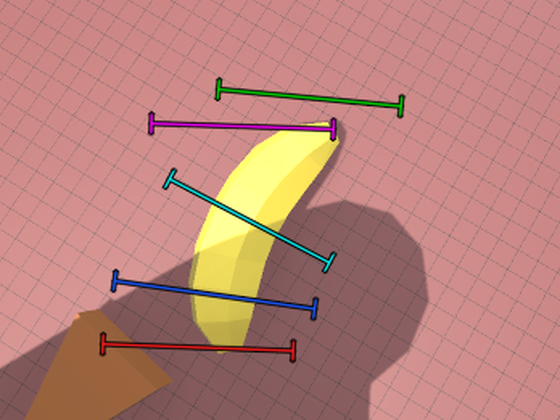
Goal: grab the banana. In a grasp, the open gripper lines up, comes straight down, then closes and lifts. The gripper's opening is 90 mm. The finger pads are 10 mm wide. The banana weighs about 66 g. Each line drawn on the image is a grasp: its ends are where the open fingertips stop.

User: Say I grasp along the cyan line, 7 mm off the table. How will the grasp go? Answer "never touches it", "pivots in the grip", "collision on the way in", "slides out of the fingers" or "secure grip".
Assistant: secure grip
